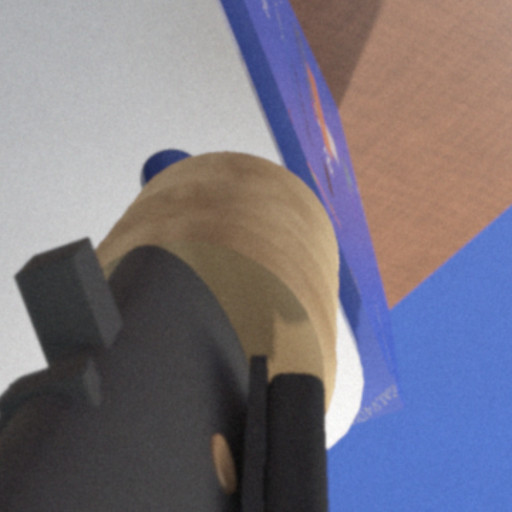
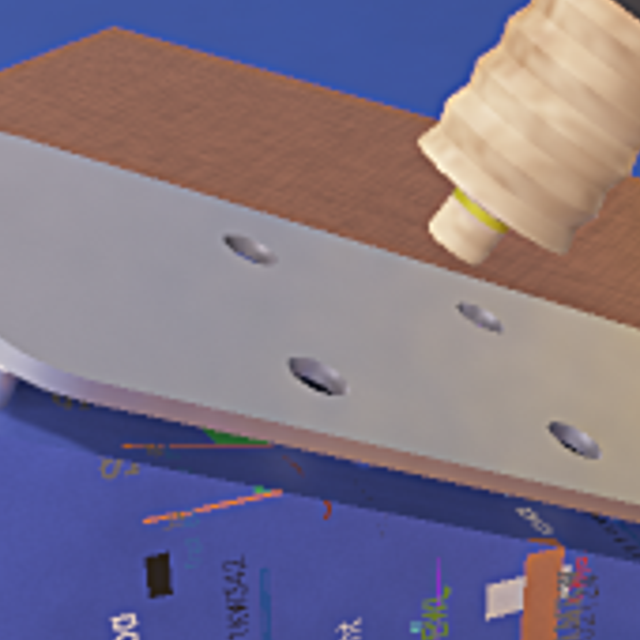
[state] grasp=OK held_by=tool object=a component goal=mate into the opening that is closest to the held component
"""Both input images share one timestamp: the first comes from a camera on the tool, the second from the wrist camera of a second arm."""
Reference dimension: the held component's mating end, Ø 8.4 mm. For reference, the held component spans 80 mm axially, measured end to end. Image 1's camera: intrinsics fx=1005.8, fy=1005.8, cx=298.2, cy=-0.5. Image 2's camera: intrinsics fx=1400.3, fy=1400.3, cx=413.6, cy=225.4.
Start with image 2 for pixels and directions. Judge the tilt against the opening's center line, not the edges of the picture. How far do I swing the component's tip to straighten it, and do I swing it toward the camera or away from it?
4°, away from the camera
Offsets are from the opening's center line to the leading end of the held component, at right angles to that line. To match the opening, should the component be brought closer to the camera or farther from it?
Farther
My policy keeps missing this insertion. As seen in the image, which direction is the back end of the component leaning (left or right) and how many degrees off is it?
Right, 10 degrees
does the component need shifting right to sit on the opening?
no
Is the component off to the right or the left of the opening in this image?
The right
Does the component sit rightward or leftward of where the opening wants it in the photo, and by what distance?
Rightward, 7.8 mm
